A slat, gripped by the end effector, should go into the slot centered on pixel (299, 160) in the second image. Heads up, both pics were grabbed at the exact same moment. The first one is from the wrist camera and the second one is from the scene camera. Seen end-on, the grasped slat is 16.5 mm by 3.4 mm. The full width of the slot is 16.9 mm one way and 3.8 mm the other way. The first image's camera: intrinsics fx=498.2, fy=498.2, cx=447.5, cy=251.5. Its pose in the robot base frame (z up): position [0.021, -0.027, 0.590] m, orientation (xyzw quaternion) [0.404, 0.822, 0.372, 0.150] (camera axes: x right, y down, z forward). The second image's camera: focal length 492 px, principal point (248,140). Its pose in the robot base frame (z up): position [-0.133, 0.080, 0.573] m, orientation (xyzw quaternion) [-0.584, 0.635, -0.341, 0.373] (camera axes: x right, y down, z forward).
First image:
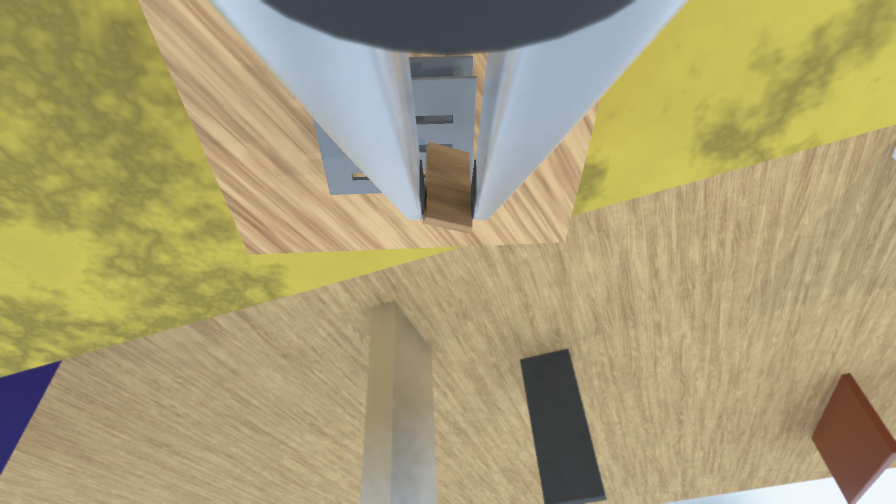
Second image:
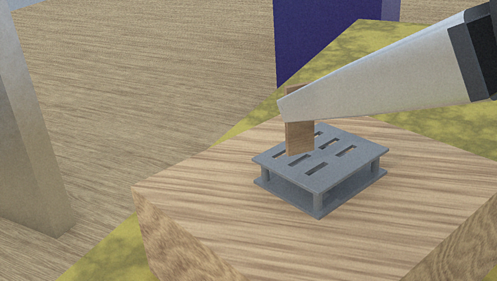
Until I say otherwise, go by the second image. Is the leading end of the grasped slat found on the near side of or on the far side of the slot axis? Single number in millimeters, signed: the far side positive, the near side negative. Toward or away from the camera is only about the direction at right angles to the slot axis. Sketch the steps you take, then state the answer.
The second image: tip at (300,152), slot at (299,160)
The first image: tip at (448,150), slot at (432,148)
Let g be the gap along the axis, d the offset away from the second image's camera, and s the offset to the right in the second image
s ≈ 0.5 mm
In the second image it looks 4.5 mm out along the axis: 0.85 g + 0.53 d = 4.5
In the first image it looks 6.1 mm across the axis (right is positive): -0.73 d - 0.68 s = 6.1
Solving: g = 10.8 mm, d = -8.8 mm
So: -8.8

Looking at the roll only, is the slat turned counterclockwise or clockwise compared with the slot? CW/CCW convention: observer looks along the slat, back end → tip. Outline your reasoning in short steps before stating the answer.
Across its tip, its midline runs from (287,155) to (313,149)
Matched to the slot, that would run from (289,157) to (310,147)
So it's rolled about 18° clockwise
So: clockwise

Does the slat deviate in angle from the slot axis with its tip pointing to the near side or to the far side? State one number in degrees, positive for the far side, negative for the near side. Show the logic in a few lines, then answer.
If it were straight, the slat would be seen about 59° from end-on
It's seen about 63° from end-on
Its back end leans 63 - 59 = 4° to the far side, so its tip points to the near side
So: -4

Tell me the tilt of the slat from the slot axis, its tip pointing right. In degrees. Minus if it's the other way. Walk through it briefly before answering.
Tip at (300,152)
30 mm back along its center line: (299,102)
If it were straight, that would be at (298,104)
The difference has a component of 0.6 px right
At about 1.87 px/mm, that's 0.6 / 1.87 = 0.3 mm
Its back end leans asin(0.3 / 30) = 1° that way, so its tip points left
So: -1

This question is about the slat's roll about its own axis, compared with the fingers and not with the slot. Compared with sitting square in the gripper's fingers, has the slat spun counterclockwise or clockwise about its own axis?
clockwise
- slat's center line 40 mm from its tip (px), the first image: (448,224)
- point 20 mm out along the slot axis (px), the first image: (433,178)
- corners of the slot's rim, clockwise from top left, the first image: (411,145), (452,143), (452,151), (412,152)
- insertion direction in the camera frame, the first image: [-0.05, -0.73, 0.68]
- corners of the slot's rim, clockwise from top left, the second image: (287,164), (306,153), (311,155), (291,167)
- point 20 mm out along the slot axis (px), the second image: (298,130)
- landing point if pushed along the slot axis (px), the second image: (300,168)
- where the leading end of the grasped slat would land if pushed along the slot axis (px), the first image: (446,134)

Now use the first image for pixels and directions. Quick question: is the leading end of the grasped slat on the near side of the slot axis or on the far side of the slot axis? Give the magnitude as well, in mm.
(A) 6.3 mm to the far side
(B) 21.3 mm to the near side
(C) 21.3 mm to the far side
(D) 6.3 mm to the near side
D
